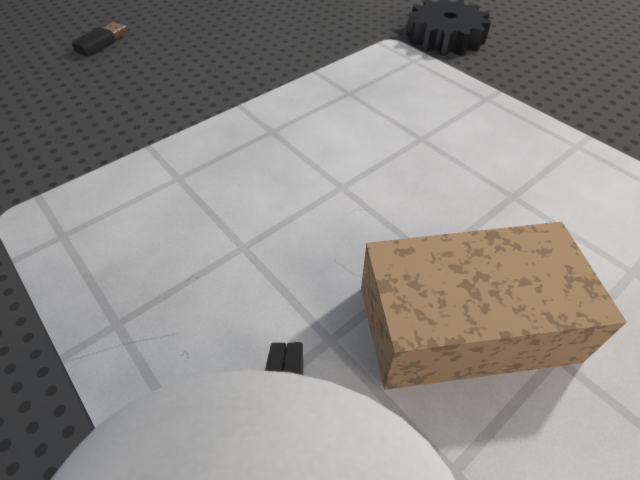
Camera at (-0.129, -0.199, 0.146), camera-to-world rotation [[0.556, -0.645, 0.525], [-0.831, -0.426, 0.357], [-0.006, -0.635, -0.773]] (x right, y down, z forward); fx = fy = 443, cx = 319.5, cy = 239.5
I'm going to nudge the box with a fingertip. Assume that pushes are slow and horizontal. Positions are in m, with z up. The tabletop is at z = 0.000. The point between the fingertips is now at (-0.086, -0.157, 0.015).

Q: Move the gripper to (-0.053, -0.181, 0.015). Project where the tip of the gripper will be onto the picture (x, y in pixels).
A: (404, 318)

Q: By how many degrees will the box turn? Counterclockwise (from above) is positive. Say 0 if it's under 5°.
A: 0

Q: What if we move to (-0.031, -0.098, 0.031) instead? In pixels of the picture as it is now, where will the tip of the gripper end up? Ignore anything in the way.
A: (247, 156)

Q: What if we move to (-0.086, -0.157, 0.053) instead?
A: (277, 292)
